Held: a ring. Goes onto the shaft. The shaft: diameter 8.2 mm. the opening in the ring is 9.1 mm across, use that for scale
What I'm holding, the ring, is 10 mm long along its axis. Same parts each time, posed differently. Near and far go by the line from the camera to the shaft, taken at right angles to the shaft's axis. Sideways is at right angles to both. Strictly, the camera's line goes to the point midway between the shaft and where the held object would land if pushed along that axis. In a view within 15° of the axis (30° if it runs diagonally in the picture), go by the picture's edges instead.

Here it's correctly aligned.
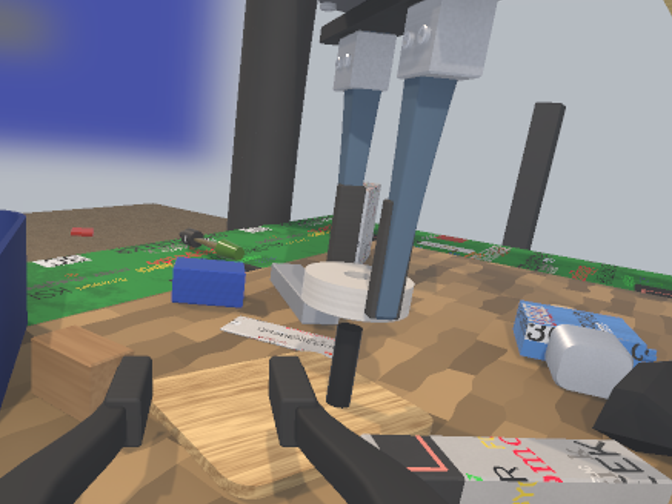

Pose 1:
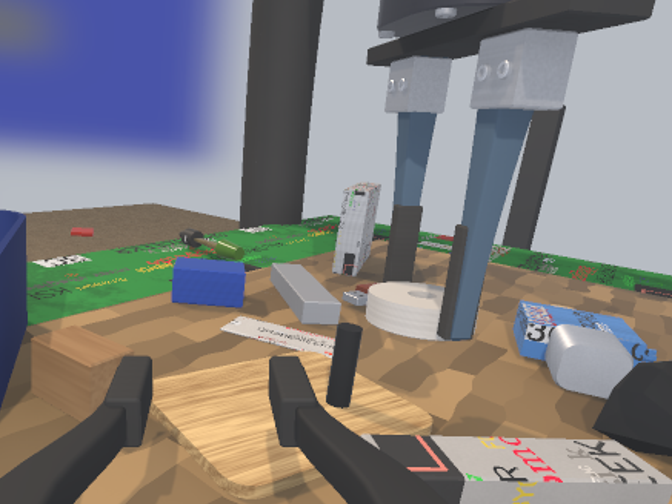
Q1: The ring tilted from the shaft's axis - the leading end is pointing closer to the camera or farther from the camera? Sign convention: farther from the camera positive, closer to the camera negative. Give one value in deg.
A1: -1
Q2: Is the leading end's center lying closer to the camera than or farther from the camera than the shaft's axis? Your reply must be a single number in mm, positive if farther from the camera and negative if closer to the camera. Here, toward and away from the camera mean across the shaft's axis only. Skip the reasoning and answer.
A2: 9.8
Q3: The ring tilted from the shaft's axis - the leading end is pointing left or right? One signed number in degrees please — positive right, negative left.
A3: 3
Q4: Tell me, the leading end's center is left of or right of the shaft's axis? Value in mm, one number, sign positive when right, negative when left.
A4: 20.7
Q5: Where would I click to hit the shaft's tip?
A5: [350, 327]

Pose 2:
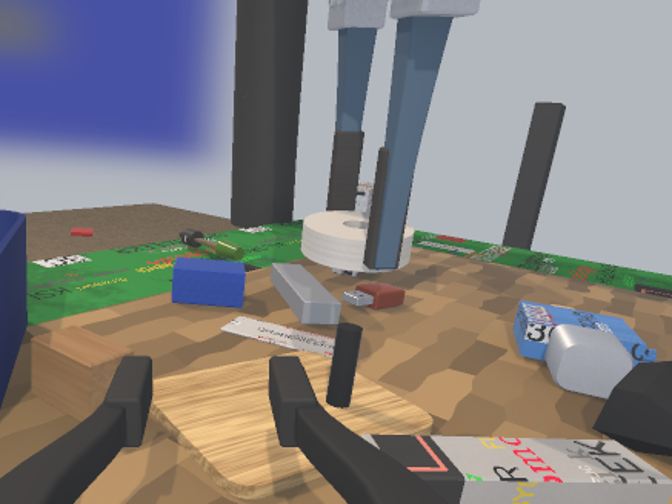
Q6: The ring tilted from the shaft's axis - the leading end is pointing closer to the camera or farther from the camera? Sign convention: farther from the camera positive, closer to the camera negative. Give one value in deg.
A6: 7
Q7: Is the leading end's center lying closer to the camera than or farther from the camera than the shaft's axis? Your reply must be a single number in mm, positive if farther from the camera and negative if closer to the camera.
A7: 3.2
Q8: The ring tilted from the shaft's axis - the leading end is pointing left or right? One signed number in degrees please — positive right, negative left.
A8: 1
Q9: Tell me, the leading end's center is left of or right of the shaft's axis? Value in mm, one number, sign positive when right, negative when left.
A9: -2.5
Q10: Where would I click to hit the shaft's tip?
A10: [350, 327]

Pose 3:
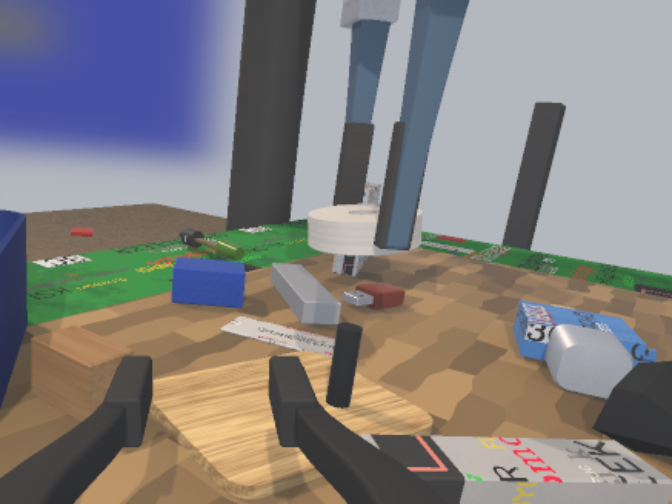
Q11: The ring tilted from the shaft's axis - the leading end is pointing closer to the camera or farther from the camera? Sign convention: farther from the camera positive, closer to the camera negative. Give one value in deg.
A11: 3
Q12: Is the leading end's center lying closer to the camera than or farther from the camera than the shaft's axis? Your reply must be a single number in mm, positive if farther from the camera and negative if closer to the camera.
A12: -0.1
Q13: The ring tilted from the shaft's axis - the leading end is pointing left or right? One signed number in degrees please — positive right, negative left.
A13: 8
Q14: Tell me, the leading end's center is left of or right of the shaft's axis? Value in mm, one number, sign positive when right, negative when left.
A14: -0.2
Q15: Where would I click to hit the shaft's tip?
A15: [350, 327]

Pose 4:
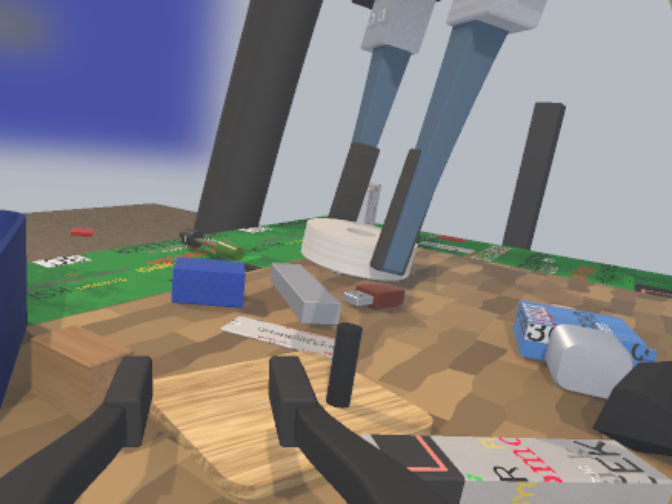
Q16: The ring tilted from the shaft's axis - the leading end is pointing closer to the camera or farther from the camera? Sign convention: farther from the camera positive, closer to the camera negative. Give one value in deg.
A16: 1
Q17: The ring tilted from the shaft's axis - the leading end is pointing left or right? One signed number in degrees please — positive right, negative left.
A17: -5
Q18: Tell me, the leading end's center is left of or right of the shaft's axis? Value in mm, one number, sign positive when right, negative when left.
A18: -2.1
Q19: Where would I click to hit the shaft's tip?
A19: [350, 327]

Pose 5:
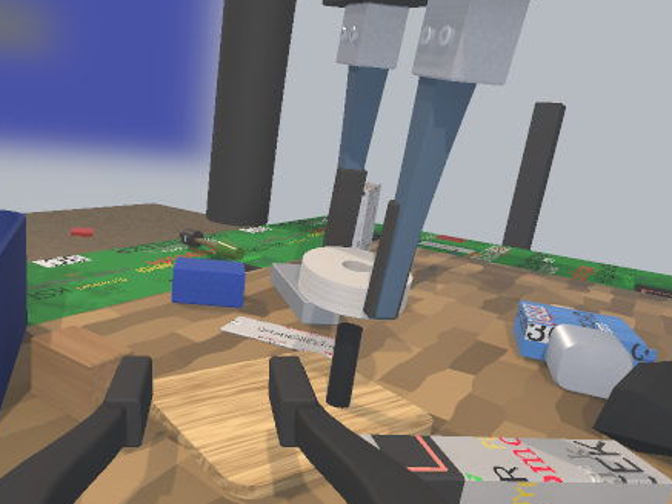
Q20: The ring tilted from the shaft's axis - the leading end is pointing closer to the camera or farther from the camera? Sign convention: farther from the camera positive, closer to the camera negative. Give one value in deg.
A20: 8
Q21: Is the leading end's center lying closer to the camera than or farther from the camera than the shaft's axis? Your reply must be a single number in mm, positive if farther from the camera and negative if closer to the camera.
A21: -0.9
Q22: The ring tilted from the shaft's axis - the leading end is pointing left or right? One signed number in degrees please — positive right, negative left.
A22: -3
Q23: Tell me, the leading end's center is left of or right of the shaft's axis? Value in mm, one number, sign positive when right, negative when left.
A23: -1.5
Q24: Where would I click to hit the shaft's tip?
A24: [350, 327]

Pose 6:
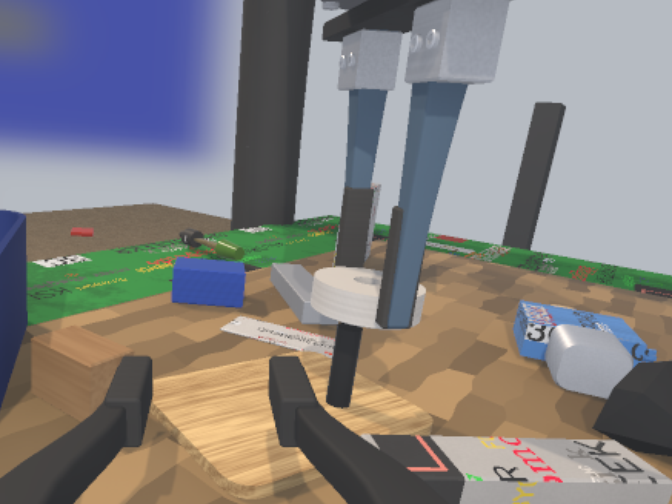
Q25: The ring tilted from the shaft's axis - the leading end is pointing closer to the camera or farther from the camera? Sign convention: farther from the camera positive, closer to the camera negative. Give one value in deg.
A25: 0
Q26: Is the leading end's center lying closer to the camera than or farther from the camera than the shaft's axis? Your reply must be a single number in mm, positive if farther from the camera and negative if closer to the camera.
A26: -2.6
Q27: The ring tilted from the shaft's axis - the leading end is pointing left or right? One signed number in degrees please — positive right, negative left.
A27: 0
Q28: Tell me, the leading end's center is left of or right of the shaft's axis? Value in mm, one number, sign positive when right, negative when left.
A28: 3.4
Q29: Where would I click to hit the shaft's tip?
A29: [350, 327]

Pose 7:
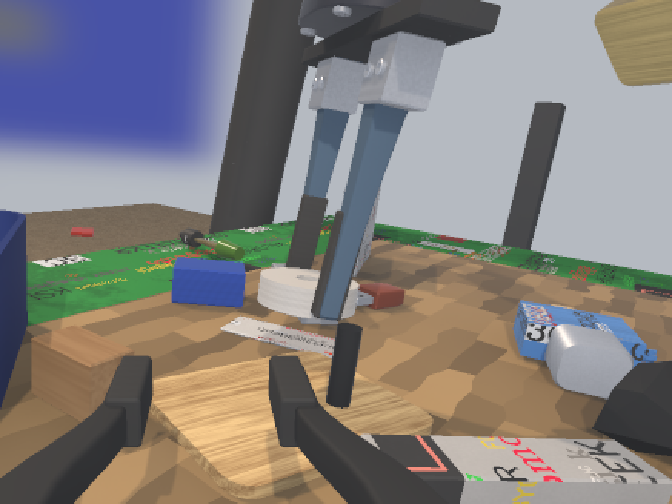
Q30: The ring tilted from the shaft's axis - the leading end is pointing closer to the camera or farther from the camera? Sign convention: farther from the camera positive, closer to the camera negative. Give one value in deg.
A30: -3
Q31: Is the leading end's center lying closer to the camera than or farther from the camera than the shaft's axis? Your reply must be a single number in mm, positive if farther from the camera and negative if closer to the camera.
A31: 10.4
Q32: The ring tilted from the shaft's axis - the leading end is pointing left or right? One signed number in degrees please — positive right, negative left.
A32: 0
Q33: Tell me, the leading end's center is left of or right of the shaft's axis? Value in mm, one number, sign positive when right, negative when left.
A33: -15.6
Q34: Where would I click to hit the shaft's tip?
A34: [350, 327]
